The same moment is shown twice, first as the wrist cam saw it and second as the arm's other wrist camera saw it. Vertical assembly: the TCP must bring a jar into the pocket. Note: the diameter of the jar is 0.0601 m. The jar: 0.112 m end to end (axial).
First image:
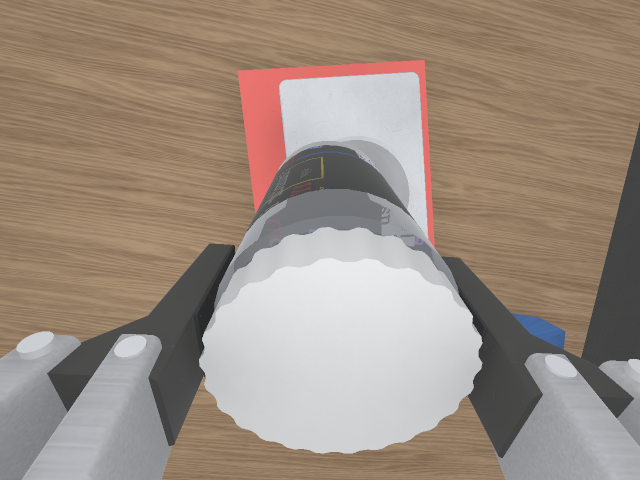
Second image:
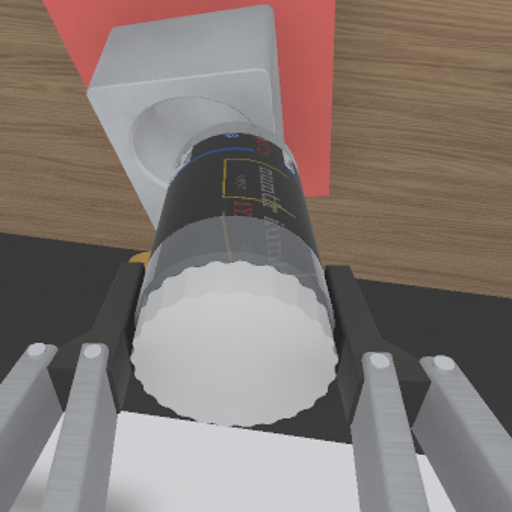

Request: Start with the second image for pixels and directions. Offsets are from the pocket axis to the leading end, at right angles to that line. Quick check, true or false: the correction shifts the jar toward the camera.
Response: False
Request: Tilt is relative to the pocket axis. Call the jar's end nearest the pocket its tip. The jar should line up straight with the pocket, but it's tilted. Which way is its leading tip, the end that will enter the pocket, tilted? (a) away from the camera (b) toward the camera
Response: a
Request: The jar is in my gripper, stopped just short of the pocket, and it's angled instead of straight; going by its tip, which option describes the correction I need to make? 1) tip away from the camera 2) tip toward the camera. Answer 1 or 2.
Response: 2
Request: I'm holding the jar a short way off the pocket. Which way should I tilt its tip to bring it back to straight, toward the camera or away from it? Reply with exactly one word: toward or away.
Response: toward
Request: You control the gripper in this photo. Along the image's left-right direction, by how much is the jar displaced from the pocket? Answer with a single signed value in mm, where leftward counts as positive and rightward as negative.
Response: -20.7 mm
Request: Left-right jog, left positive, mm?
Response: 20.7 mm
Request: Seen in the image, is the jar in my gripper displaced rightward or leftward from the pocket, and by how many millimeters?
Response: Rightward, 20.7 mm
